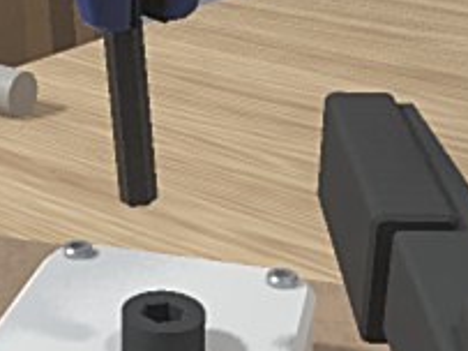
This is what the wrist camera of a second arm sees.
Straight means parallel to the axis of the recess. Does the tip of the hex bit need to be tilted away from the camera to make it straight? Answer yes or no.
yes
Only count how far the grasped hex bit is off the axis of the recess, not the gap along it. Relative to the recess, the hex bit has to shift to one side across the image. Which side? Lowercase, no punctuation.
right
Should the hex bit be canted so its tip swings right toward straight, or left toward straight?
Left
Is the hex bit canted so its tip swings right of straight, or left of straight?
Right
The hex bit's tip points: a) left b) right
b
